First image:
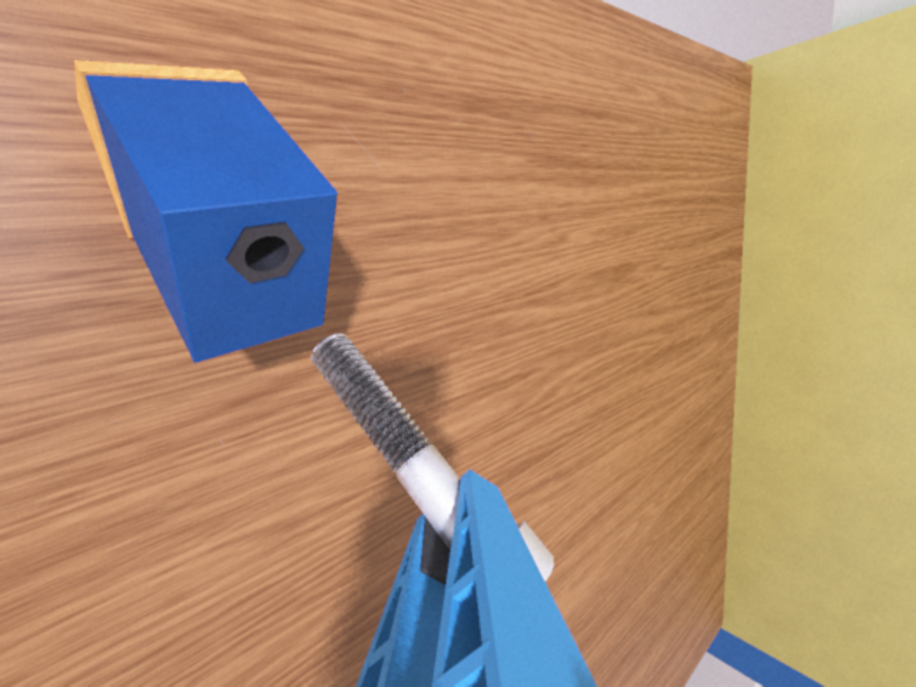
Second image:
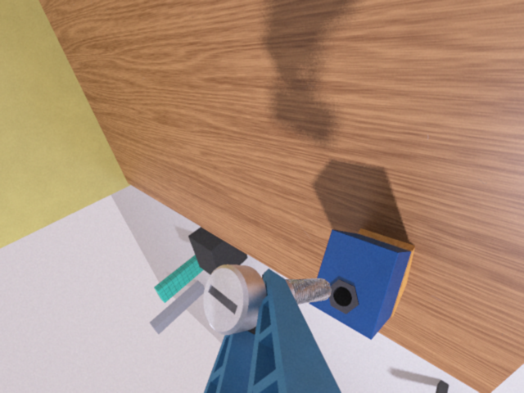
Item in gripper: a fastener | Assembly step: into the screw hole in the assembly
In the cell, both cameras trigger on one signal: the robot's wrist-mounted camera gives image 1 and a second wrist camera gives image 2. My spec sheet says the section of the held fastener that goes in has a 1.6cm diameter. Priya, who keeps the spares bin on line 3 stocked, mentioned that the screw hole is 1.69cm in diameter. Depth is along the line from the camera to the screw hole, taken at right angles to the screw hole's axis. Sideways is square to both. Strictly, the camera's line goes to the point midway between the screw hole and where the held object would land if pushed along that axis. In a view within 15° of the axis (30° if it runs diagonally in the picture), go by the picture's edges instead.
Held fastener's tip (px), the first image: (329, 347)
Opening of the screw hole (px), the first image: (267, 254)
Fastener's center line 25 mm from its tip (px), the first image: (368, 398)
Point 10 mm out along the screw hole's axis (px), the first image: (278, 270)
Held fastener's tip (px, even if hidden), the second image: (322, 289)
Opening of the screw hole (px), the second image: (342, 296)
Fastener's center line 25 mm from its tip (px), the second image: (305, 290)
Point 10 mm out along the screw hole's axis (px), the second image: (338, 298)
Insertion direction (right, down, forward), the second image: [0.59, 0.17, 0.79]
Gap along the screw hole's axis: 43.0 mm
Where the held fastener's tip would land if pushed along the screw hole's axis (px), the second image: (341, 283)
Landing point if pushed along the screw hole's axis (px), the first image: (279, 272)
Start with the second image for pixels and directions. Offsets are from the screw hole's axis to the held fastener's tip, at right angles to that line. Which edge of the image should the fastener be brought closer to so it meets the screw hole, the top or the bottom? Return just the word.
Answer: bottom
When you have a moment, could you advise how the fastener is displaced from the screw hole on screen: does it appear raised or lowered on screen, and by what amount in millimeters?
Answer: Raised, 10.6 mm
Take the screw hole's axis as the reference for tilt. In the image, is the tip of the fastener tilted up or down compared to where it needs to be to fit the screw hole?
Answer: down
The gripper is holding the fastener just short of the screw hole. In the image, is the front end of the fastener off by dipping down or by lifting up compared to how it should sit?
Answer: down
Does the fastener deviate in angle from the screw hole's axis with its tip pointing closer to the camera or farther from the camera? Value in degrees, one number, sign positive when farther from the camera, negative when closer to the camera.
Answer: -1
